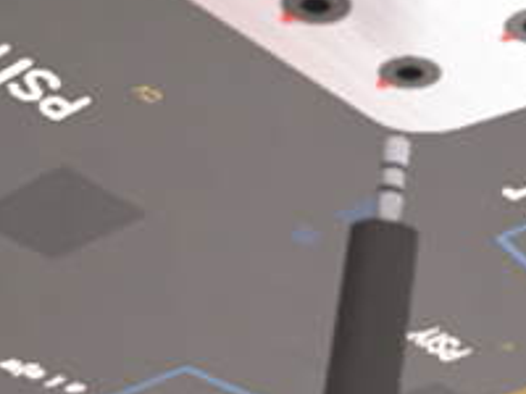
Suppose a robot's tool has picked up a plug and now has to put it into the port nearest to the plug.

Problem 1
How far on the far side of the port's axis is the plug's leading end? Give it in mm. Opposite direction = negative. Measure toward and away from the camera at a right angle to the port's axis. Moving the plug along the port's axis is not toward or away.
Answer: 0.6
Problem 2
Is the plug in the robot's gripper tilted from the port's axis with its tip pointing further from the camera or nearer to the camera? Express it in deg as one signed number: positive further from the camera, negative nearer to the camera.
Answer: 0
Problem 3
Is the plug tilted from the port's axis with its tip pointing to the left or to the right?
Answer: Right
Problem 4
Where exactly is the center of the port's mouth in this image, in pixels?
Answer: (409, 73)
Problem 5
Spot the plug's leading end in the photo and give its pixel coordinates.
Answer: (397, 140)
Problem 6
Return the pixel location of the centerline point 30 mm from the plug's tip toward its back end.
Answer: (368, 349)
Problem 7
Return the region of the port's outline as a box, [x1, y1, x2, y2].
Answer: [395, 65, 424, 80]
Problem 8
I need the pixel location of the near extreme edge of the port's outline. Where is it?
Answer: (410, 65)
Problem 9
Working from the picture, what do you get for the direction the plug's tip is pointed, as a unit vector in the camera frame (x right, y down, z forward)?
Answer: [0.15, -0.87, 0.48]
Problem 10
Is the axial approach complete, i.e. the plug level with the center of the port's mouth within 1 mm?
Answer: No
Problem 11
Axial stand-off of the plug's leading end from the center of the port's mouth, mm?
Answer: 10.5 mm
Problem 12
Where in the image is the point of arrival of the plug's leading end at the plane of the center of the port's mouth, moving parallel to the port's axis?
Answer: (398, 75)
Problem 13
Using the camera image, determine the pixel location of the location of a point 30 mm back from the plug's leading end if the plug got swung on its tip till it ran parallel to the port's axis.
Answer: (394, 351)
